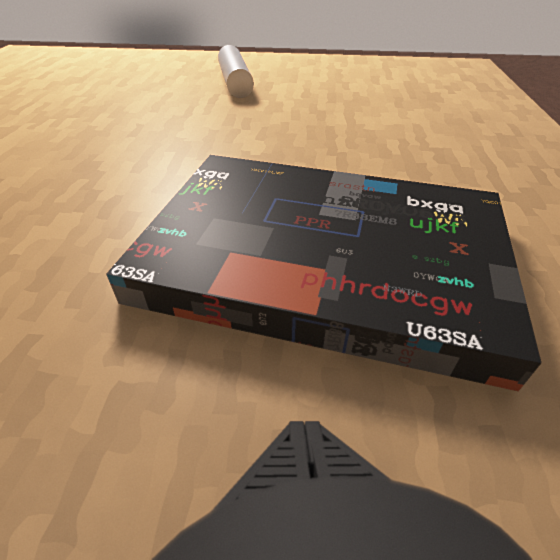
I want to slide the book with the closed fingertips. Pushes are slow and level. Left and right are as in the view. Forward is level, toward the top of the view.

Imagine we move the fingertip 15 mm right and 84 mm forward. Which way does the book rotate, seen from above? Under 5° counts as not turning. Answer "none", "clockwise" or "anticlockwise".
none

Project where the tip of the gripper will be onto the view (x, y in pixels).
[324, 277]

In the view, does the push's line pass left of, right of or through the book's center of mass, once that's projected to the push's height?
Through it
